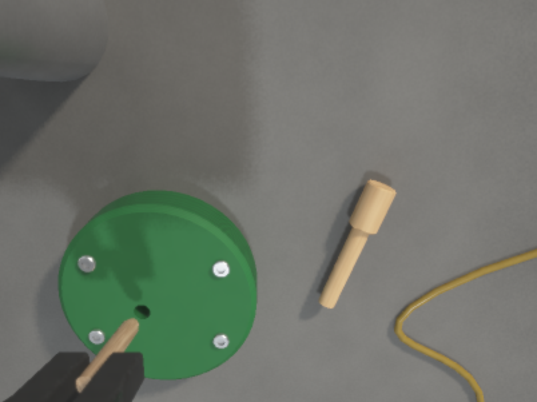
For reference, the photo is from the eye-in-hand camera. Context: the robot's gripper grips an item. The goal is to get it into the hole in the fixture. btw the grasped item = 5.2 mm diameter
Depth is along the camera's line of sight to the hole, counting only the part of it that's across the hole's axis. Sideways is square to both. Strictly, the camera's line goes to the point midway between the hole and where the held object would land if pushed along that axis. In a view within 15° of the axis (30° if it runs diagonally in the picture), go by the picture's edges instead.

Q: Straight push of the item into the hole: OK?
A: Not yet. Tilt the item's rear end 6° right and 4° away from the camera, pivoting on its tip. Move the item 0.0011 m right and 0.0021 m away from the camera. Then slide it straight in.

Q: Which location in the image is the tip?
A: [133, 323]

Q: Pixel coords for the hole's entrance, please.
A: [142, 312]

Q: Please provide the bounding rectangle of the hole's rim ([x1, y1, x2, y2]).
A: [133, 304, 150, 319]

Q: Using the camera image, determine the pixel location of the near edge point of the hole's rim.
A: [145, 305]

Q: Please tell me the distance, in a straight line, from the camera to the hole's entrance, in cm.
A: 16.6 cm

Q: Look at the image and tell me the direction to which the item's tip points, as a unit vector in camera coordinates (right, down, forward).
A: [0.06, -0.37, 0.92]

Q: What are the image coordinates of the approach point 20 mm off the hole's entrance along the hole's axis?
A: [127, 345]

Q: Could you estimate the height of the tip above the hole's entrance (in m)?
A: 0.0115

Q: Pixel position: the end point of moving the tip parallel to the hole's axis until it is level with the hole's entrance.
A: [141, 305]
